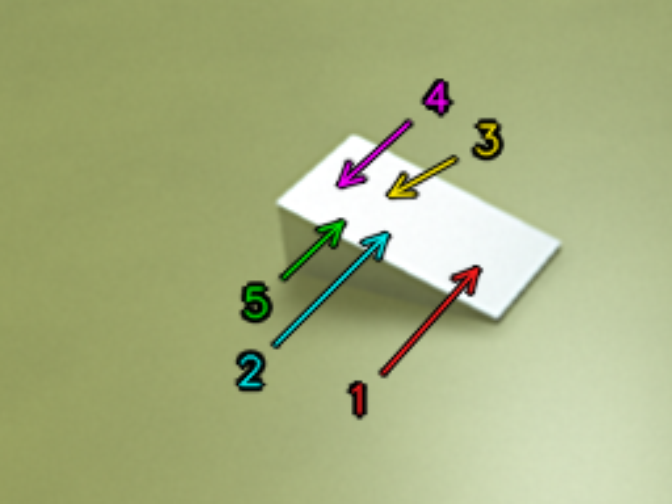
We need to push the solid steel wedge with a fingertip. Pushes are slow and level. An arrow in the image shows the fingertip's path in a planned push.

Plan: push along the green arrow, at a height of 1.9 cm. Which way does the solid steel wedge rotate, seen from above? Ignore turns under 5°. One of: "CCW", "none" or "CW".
CW
